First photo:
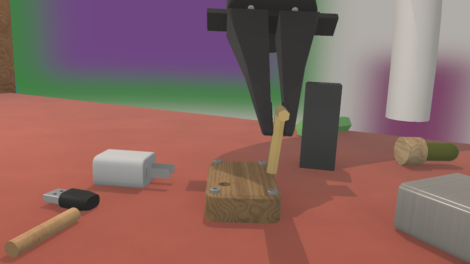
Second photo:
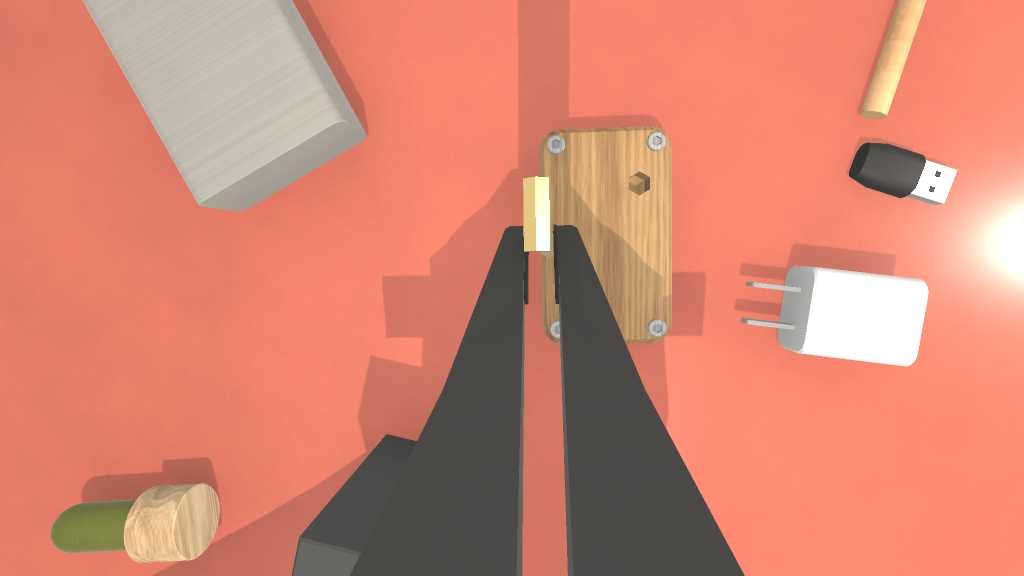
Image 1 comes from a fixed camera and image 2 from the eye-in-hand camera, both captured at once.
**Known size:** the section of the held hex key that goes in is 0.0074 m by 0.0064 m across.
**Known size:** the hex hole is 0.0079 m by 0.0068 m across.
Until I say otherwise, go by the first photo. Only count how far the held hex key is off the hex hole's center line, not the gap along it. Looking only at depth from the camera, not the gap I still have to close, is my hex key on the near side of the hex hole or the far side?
It's on the far side.

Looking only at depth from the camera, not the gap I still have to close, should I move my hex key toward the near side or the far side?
Toward the near side.

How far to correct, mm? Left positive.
28.7 mm

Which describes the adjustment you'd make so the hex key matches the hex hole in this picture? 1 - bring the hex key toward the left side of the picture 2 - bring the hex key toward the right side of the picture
1

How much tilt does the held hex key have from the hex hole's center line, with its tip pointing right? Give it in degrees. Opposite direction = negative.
-4.8

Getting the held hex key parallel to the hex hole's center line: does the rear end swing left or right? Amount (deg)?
Left, 4.8°

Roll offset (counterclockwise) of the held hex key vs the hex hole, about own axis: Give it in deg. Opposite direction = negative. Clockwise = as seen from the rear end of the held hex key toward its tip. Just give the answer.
-0.4

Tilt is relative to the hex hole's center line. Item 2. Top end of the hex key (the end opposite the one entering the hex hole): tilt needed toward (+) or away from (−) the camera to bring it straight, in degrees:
-2.8°

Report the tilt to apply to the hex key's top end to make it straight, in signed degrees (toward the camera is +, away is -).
-2.8°
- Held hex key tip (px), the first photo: [271, 172]
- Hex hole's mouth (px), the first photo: [224, 184]
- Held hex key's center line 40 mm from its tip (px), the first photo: [280, 112]
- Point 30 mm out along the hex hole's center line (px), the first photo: [226, 135]
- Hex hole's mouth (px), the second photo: [639, 183]
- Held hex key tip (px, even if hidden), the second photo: [548, 246]
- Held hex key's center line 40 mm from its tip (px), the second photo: [537, 237]
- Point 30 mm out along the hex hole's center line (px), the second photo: [660, 168]
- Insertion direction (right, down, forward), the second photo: [0.06, -0.07, 1.00]
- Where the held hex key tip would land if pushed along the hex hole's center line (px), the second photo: [548, 246]
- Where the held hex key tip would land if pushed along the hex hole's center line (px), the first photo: [271, 175]
